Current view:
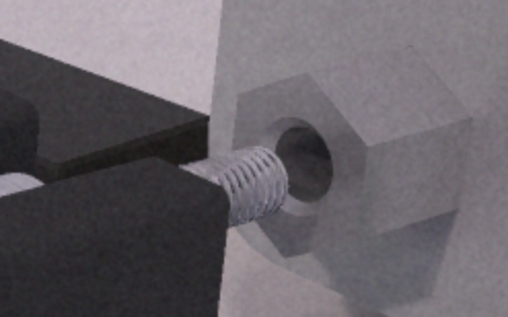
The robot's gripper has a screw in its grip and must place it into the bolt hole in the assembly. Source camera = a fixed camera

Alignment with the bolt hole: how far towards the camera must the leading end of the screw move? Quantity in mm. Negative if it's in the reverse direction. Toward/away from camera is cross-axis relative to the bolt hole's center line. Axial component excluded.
-0.6
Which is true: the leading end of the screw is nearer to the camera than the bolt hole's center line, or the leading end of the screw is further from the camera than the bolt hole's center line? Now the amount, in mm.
Nearer, 0.6 mm
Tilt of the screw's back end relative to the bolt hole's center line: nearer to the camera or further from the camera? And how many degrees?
0 degrees
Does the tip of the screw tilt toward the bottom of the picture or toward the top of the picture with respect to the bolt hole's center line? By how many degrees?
0 degrees
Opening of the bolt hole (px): [295, 166]
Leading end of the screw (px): [263, 180]
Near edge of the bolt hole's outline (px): [323, 158]
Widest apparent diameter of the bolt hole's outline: 78 px
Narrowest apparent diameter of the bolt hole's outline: 56 px
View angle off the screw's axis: 44 degrees
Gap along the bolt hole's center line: 4.7 mm
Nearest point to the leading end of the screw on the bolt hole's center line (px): [257, 177]
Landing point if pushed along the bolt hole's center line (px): [301, 169]
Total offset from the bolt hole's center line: 0.7 mm
